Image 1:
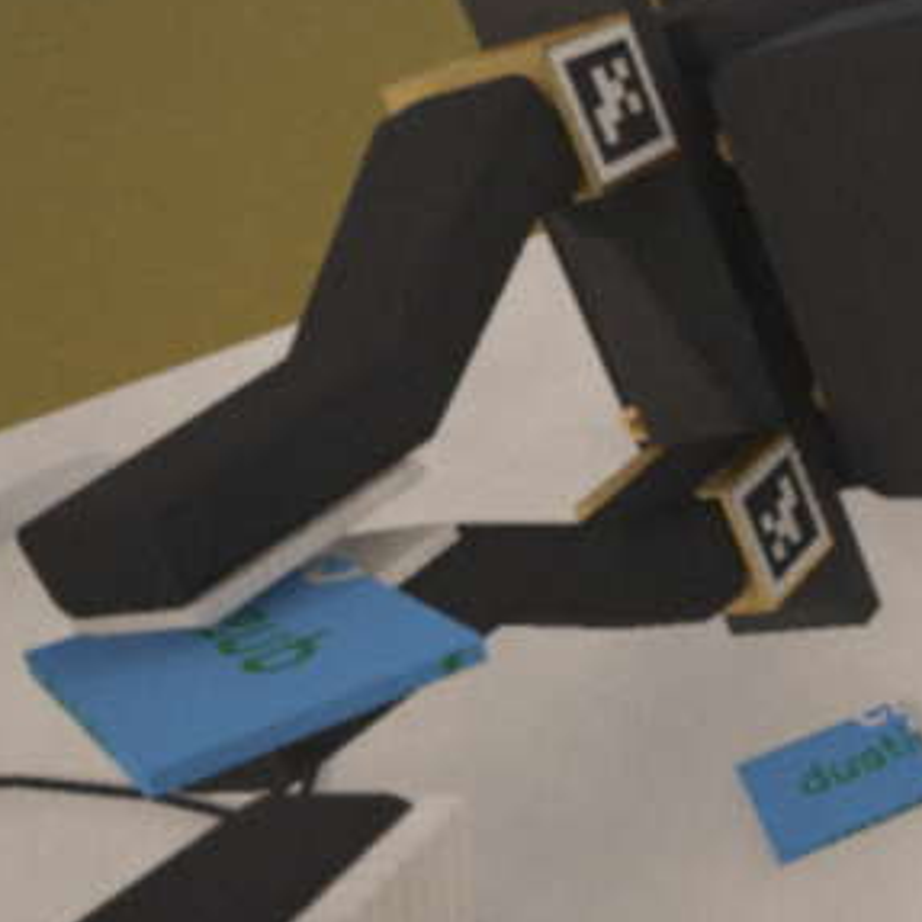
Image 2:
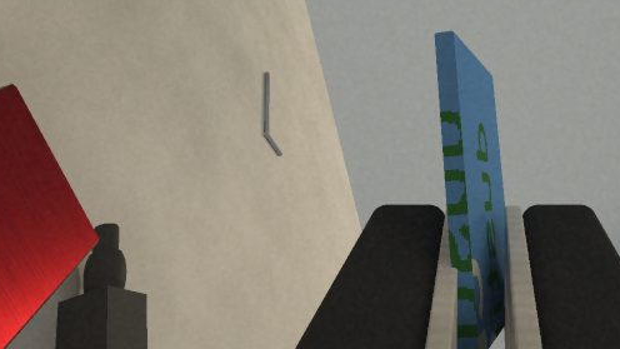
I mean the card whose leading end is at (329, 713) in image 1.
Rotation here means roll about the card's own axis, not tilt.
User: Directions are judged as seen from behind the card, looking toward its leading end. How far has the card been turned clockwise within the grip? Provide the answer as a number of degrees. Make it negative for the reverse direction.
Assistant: -11
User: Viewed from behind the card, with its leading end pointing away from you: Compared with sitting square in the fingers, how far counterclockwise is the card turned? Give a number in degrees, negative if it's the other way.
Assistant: +11
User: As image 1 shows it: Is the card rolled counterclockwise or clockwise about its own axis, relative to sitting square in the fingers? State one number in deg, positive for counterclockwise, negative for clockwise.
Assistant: -11
